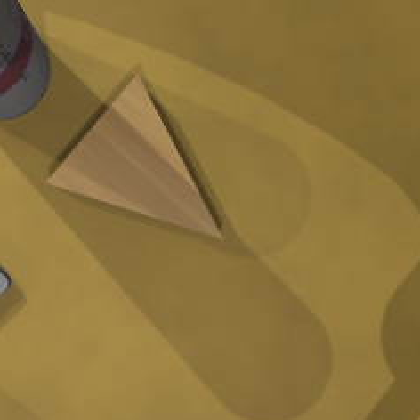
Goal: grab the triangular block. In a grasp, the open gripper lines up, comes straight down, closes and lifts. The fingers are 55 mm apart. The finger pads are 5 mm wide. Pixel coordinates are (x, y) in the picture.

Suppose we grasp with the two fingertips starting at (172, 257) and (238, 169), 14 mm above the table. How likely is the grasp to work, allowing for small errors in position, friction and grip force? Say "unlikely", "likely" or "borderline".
likely
